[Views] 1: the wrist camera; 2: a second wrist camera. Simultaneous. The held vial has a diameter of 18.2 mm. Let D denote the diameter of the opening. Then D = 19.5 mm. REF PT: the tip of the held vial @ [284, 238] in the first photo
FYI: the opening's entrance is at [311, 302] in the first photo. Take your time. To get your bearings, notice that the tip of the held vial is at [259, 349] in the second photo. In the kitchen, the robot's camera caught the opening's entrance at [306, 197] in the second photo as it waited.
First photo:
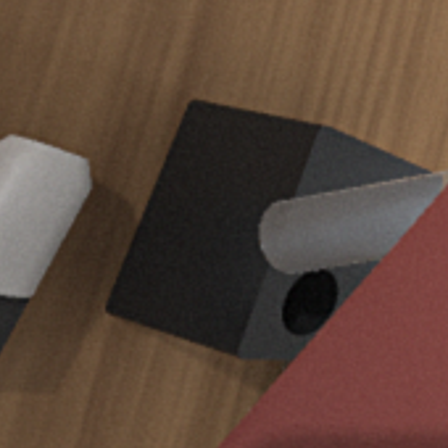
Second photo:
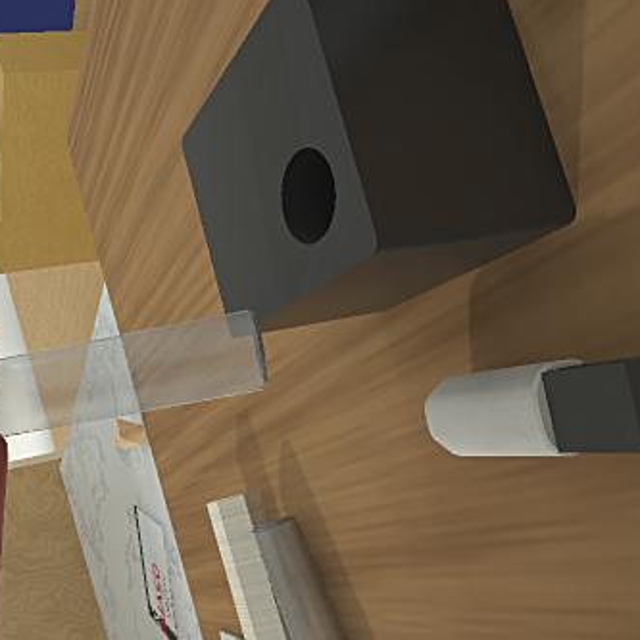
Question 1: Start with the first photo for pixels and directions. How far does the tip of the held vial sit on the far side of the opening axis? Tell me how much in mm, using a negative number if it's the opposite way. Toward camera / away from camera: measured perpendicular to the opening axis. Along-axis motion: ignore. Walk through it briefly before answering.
The first photo: tip at [284, 238], opening at [311, 302]
The second photo: tip at [259, 349], opening at [306, 197]
Let g be the gap along the axis, d the offset away from the first photo's camera, and s the offset downward in the first photo
s ≈ -13.9 mm
In the first photo it looks -11.6 mm out along the axis: 0.75 g + 0.66 d + 0.03 s = -11.6
In the second photo it looks 31.4 mm across the axis (down is positive): -0.96 d - 0.29 s = 31.4
Solving: g = 10.2 mm, d = -28.5 mm
=> -28.5
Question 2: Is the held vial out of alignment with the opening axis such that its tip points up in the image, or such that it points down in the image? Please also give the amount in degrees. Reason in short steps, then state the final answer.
Tip at [284, 238]
30 mm back along its center line: [396, 218]
If it were straight, that would be at [384, 264]
The difference has a component of 48.3 px up in the image
At about 4.28 px/mm, that's 48.3 / 4.28 = 11.3 mm
Its back end leans asin(11.3 / 30) = 22° that way, so its tip points down in the image
=> Down, 22°
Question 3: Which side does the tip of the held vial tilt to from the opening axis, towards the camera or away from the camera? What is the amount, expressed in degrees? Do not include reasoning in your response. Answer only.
Towards, 1°
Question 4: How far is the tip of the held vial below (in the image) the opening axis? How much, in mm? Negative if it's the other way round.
-13.9
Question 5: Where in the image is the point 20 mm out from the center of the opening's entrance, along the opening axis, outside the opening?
[368, 318]
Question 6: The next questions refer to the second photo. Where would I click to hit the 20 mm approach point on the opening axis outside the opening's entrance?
[220, 207]
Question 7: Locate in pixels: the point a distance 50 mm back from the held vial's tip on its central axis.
[42, 390]
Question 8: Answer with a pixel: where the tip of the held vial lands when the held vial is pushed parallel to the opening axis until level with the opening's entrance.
[299, 341]
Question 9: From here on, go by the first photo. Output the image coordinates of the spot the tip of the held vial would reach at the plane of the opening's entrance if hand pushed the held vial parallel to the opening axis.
[252, 229]
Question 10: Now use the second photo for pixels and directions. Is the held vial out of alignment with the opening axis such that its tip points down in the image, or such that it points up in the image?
Up
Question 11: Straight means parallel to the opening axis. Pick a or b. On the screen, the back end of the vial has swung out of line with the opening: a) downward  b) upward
a
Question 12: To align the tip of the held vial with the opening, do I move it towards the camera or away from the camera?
Towards
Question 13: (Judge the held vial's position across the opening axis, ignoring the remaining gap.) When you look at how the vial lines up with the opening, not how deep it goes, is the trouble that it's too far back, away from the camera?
Yes
